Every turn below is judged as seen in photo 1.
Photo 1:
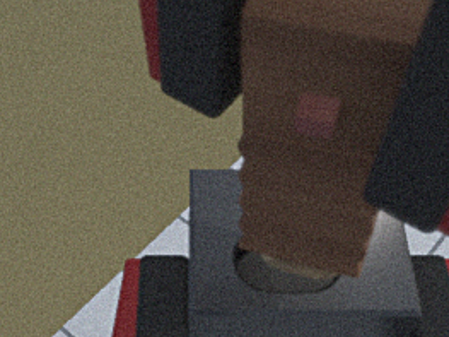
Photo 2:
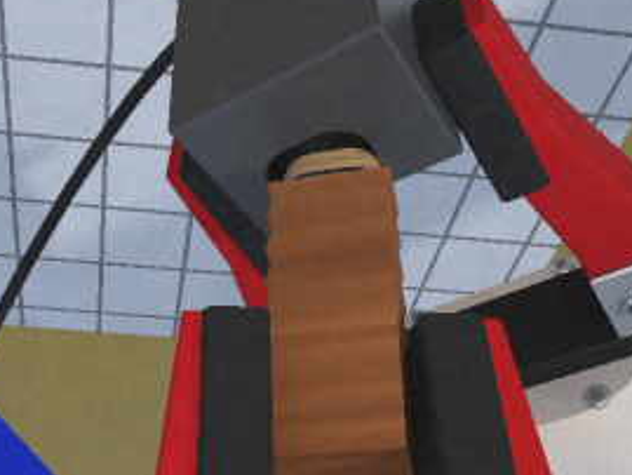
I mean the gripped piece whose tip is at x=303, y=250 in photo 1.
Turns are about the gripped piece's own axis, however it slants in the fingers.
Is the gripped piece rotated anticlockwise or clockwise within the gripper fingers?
Anticlockwise
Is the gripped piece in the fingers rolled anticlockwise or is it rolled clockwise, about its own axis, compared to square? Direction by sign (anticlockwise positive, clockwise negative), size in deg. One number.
17
